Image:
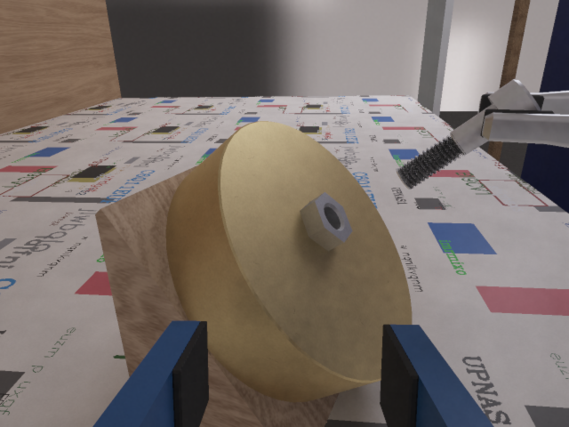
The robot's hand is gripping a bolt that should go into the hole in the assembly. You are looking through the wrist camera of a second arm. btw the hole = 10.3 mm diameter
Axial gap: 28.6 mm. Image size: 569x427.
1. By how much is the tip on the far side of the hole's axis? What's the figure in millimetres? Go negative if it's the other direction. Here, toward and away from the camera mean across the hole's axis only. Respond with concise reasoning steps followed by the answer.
Tip at (403, 179), hole at (334, 216)
Gap along the axis ≈ 28.6 mm
Pushed straight in, it lands at (344, 214)
Its miss has a component of 9.5 px to the far side
Scale that way ≈ 1.13 px/mm
Offset = 9.5 / 1.13 = 8.4 mm
Answer: 8.4
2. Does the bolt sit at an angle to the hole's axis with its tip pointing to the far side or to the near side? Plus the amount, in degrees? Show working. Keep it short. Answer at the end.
If it were straight, the bolt would be seen about 72° from end-on
It's seen about 80° from end-on
Its back end leans 80 - 72 = 8° to the far side, so its tip points to the near side
Answer: Near side, 8 deg
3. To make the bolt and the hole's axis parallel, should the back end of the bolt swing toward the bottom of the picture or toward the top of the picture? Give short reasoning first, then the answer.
Tip at (403, 179)
30 mm back along its center line: (478, 130)
If it were straight, that would be at (479, 133)
The difference has a component of 3.5 px toward the top of the picture
At about 2.94 px/mm, that's 3.5 / 2.94 = 1.2 mm
Its back end leans asin(1.2 / 30) = 2° that way, so its tip points toward the bottom of the picture
Answer: Down
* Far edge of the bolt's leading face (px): (405, 178)
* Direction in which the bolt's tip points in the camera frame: [-0.72, 0.52, 0.46]
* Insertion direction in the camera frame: [-0.69, 0.45, 0.57]
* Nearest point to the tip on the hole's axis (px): (394, 180)
